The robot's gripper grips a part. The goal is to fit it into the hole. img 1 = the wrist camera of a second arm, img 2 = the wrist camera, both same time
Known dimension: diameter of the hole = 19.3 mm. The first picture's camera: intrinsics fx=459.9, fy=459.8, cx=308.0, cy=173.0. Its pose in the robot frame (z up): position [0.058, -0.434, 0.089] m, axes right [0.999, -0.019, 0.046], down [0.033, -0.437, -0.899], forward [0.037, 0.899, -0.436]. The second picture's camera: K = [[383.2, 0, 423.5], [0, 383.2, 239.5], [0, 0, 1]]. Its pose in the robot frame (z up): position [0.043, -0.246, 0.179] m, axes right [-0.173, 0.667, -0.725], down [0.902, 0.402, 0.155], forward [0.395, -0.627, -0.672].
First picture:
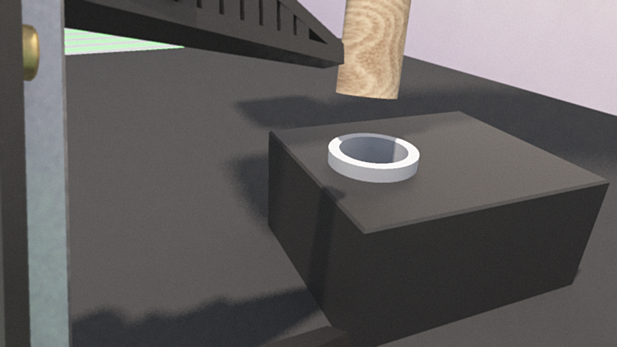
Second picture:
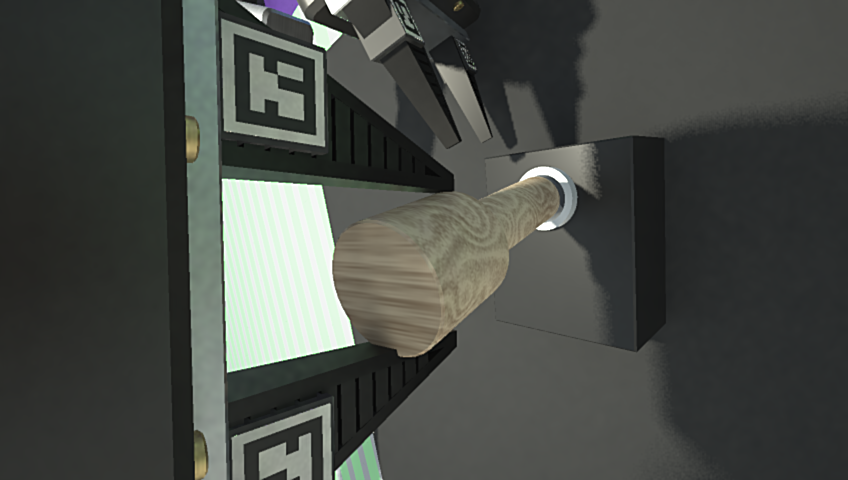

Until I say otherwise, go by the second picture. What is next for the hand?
Swing the part's tail end 8.7° up in the image and 9.4° away from the camera, pivoting on its tip. Shift the part 6 mm away from the camera. Then push it straight in.
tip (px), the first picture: [366, 95]
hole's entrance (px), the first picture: [373, 149]
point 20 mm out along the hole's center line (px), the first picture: [381, 78]
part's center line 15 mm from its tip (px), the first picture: [373, 38]
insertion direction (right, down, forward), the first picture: [-0.05, 0.90, 0.44]
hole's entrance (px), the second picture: [542, 198]
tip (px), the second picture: [536, 199]
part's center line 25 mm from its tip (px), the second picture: [508, 216]
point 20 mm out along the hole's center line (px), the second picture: [513, 203]
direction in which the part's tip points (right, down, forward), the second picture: [0.57, -0.29, 0.77]
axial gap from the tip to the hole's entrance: 14 mm
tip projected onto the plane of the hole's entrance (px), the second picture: [555, 196]
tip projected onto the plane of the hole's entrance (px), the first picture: [361, 142]
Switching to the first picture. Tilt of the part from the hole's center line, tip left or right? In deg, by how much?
1.2° left
